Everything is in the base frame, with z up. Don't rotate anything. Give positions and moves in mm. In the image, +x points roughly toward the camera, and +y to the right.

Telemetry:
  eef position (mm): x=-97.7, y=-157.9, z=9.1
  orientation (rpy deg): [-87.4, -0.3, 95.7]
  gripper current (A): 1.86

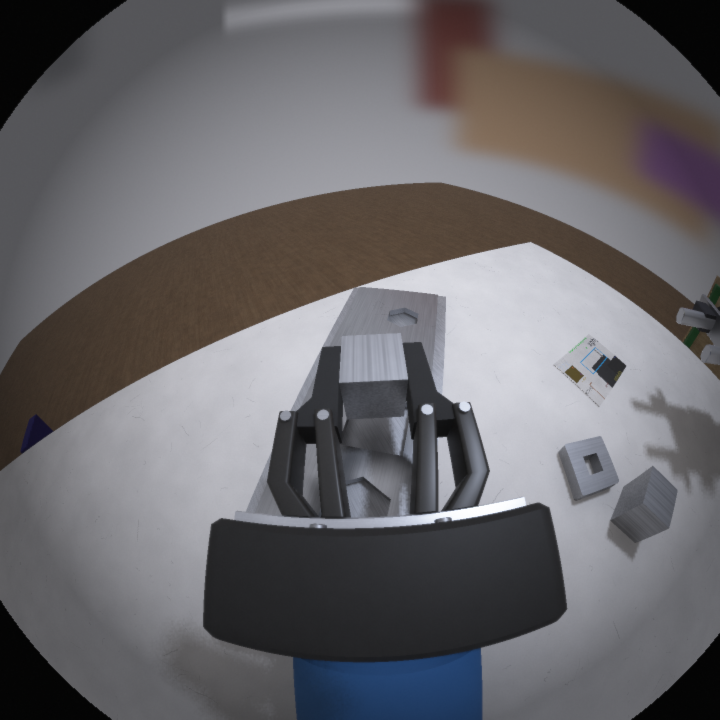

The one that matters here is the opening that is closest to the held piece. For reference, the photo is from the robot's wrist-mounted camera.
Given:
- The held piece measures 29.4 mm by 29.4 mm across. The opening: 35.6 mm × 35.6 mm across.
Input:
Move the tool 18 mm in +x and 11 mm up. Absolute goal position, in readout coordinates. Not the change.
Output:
x=-79.7, y=-157.9, z=20.1
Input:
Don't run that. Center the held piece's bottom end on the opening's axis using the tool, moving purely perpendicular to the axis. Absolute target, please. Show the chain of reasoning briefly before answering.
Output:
Now at x=-97.7, y=-157.9, z=9.1
Move by x=7.7, y=1.6, z=0.0
x: -97.7 + 7.7 = -90.0
y: -157.9 + 1.6 = -156.3
z: 9.1 + 0.0 = 9.1
So: x=-90.0, y=-156.3, z=9.1
